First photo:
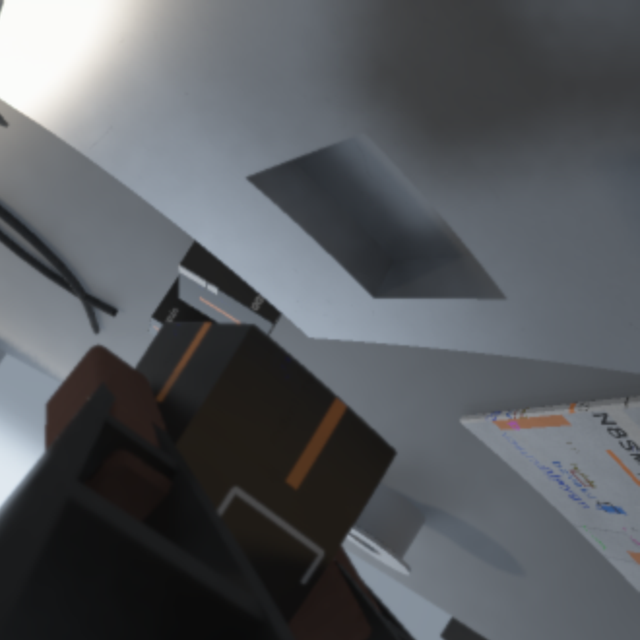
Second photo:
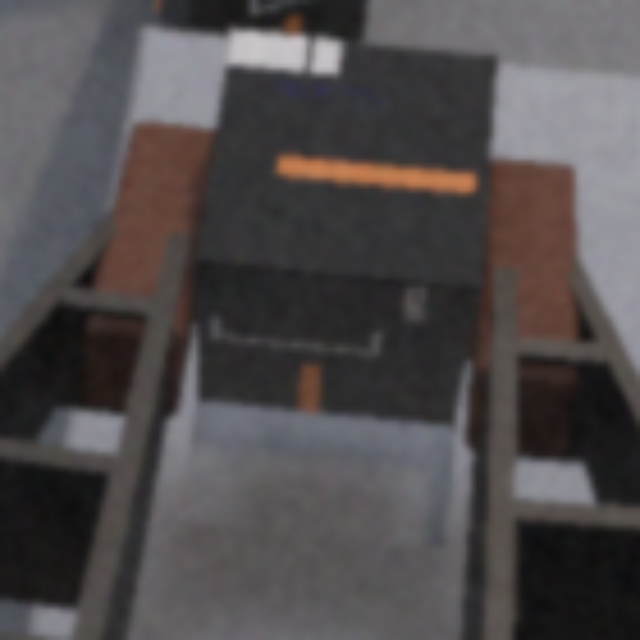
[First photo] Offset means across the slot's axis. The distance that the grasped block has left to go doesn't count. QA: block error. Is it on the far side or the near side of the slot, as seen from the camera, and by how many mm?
Far side, 1 mm
